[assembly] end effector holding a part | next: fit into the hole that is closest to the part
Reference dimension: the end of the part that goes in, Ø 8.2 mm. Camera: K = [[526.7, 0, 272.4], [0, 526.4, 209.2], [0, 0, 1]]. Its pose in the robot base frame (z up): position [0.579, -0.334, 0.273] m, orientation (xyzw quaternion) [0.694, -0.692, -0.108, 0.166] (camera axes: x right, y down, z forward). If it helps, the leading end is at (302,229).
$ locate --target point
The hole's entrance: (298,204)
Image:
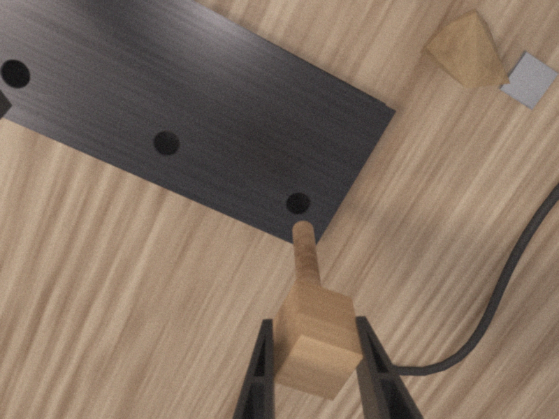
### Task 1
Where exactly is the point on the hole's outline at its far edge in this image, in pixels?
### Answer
(301,214)

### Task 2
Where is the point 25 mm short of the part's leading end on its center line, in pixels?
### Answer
(306,266)

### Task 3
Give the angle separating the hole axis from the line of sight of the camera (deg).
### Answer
23

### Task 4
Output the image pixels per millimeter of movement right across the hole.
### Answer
2.2

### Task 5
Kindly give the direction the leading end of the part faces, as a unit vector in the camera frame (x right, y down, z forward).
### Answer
[0.00, -0.48, 0.88]

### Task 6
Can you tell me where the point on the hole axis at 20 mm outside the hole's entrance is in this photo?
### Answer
(304,221)

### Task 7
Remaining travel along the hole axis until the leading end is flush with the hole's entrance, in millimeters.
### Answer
32 mm

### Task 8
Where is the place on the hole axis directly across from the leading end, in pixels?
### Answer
(308,234)

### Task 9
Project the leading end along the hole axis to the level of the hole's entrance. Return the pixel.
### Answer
(293,200)

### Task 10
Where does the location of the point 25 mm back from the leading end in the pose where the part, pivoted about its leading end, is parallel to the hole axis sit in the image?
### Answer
(312,259)

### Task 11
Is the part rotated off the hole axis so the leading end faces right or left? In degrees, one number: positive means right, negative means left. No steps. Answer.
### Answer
6

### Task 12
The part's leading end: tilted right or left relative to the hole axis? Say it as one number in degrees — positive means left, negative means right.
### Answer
-6

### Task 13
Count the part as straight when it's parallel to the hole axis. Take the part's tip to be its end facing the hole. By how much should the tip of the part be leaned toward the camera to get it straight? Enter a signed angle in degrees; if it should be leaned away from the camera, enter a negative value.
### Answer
-5°

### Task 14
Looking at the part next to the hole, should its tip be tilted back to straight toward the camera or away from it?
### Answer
Its tip should be tilted back away from the camera.

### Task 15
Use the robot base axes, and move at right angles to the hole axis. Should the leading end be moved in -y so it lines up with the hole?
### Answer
yes

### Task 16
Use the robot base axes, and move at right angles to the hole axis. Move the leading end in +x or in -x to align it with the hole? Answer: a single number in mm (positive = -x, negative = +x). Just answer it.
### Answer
2

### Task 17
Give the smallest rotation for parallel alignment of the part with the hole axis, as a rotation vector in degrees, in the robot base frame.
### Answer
[4, 6, 0]

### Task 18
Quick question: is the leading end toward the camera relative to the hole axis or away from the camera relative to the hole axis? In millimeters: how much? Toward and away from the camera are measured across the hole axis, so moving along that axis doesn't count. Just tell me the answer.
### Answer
2 mm toward

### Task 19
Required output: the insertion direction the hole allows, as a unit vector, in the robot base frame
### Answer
[0.00, 0.00, -1.00]
